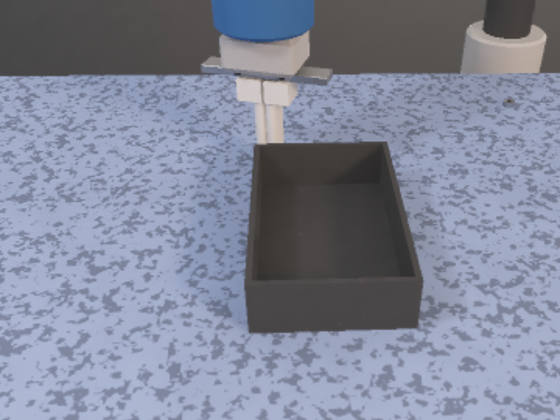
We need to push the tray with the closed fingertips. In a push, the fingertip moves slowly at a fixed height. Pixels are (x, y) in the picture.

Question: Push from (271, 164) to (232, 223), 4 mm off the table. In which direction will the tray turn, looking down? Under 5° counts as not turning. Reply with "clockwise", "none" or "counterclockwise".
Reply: counterclockwise
